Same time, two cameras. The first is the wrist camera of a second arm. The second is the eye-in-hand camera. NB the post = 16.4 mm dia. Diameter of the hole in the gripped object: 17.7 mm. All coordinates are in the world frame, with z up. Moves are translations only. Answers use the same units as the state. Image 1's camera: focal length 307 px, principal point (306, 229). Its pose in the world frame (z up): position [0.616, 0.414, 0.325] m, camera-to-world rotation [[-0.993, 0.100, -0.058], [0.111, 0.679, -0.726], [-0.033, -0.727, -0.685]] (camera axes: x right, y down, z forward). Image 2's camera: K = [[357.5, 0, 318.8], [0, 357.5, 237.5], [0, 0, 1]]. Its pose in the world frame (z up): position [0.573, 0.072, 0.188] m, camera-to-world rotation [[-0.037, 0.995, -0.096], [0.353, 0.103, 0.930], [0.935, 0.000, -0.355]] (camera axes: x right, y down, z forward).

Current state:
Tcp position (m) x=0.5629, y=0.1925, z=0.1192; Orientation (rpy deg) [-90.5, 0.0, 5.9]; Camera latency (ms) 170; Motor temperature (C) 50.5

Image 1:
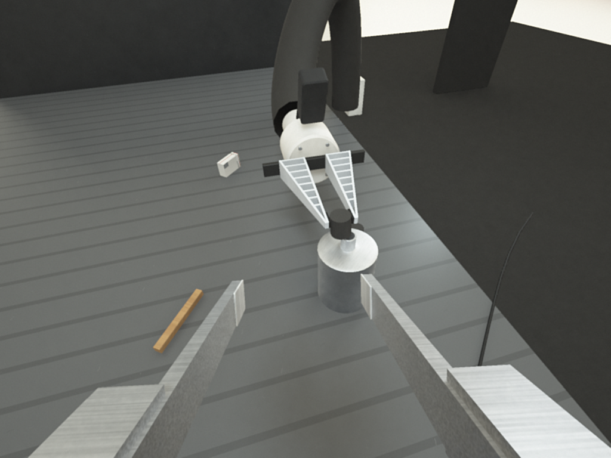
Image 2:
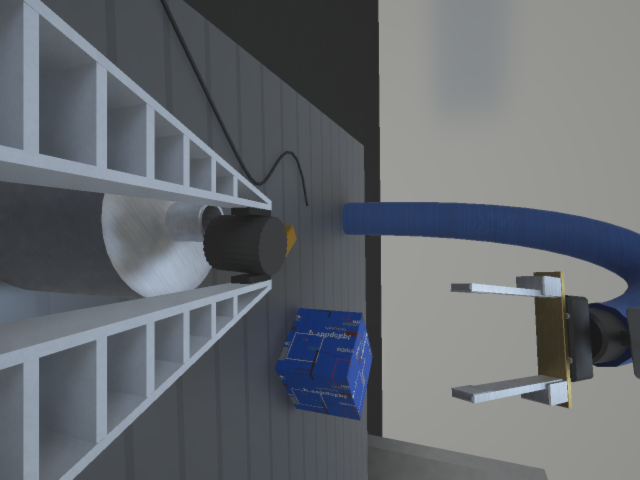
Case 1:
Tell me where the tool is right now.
x=0.5629, y=0.1925, z=0.1192

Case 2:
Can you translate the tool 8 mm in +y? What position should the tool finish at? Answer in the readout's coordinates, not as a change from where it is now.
x=0.5629, y=0.2005, z=0.1192

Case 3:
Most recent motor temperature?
50.5 C
